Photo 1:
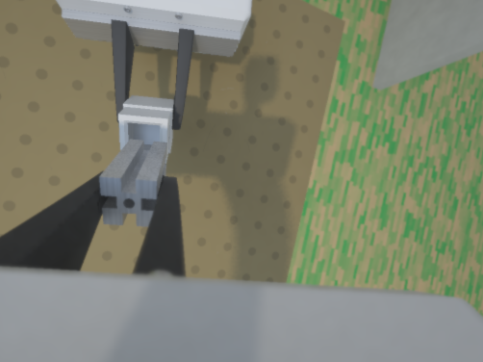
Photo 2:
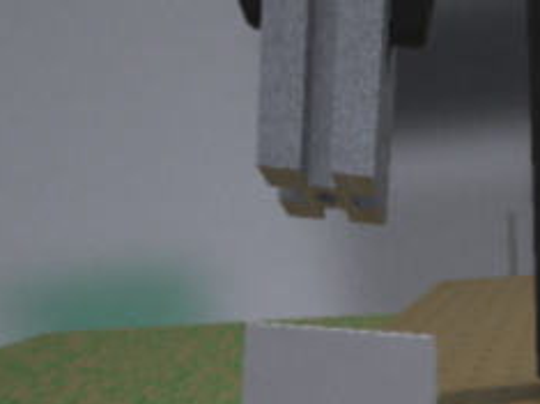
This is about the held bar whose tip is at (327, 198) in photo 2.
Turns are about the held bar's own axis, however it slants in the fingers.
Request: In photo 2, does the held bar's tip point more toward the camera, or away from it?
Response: Toward
